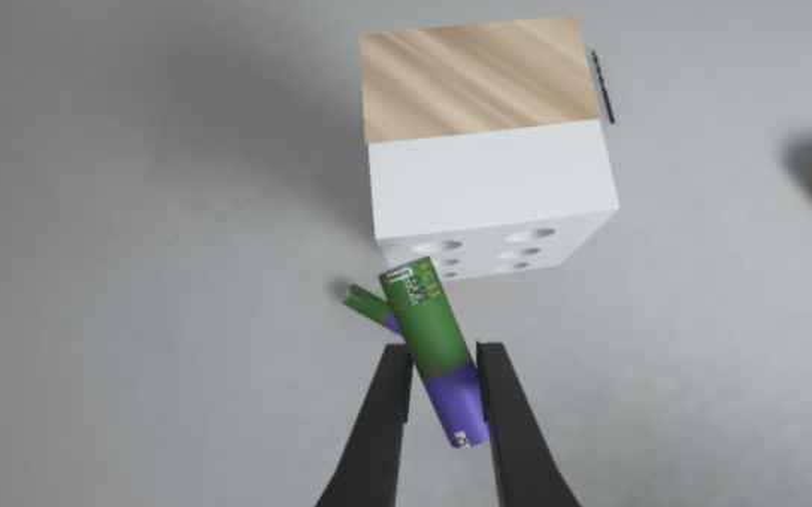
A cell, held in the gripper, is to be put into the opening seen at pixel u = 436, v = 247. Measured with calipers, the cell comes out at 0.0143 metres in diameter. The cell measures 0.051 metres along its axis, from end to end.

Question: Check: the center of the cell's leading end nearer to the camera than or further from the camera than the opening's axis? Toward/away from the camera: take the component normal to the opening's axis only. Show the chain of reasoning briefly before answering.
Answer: Tip at (403, 265), opening at (436, 247)
Gap along the axis ≈ 7.5 mm
Pushed straight in, it lands at (400, 237)
Its miss has a component of 13.4 px nearer to the camera
Scale that way ≈ 0.79 px/mm
Offset = 13.4 / 0.79 = 17.0 mm
Final answer: Nearer
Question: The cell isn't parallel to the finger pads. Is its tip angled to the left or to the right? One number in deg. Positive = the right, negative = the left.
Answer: -21
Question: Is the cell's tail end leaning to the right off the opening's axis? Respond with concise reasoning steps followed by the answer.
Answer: Tip at (403, 265)
50 mm back along its center line: (476, 435)
If it were straight, that would be at (425, 460)
The difference has a component of 53.9 px to the right
At about 4.01 px/mm, that's 53.9 / 4.01 = 13.4 mm
Its tail end leans asin(13.4 / 50) = 16° that way, so its tip points to the left
Final answer: Yes
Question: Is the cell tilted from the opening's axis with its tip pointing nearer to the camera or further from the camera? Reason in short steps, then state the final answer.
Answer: If it were straight, the cell would be seen about 80° from end-on
It's seen about 93° from end-on
Its tail end leans 93 - 80 = 13° further from the camera, so its tip points nearer to the camera
Final answer: Nearer
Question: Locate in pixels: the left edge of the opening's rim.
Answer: (410, 249)
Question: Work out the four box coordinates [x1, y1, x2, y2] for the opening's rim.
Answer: [410, 241, 461, 252]
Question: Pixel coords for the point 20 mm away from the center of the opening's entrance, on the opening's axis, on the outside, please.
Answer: (444, 315)
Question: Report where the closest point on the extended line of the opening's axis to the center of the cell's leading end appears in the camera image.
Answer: (439, 272)
